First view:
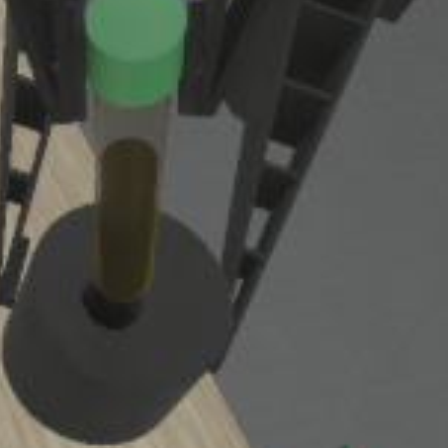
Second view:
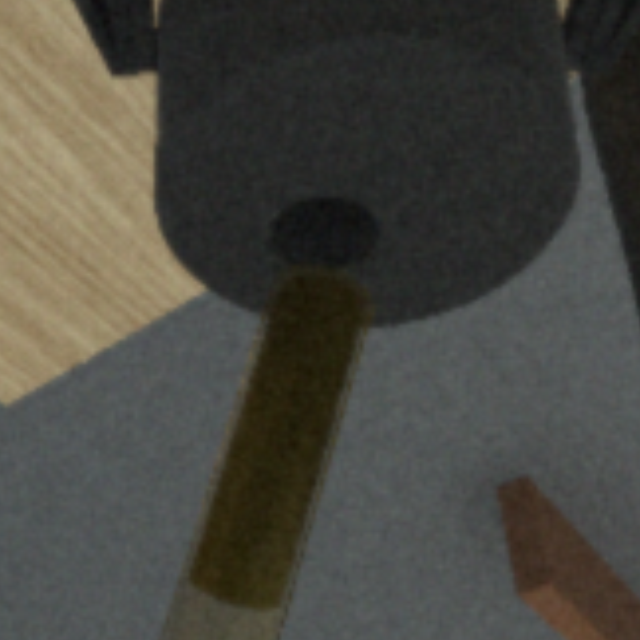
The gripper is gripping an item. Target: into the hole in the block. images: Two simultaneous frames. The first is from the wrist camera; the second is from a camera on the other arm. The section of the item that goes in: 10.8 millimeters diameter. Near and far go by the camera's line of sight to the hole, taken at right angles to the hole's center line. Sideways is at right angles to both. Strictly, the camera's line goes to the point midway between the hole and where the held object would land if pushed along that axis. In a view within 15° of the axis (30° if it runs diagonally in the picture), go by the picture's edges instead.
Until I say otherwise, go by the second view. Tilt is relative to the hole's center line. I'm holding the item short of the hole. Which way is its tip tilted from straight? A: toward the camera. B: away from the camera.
A
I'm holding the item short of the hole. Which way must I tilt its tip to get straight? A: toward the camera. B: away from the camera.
B
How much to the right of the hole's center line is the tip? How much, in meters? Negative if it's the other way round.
0.000
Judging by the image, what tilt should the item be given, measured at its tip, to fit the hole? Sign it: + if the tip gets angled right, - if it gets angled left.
-16.6°
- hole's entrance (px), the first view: (112, 301)
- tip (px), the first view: (123, 280)
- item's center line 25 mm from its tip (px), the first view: (127, 196)
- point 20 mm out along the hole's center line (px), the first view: (146, 242)
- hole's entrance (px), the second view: (323, 239)
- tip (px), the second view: (324, 291)
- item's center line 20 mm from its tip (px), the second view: (272, 464)
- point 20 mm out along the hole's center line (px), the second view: (329, 403)
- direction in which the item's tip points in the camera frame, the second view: [0.27, -0.92, 0.29]
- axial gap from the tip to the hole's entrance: 0.007 m
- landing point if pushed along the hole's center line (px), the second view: (322, 236)
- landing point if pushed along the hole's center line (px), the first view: (112, 299)
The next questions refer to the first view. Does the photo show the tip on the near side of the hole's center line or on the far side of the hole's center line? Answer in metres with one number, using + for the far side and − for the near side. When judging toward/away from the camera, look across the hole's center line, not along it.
0.000
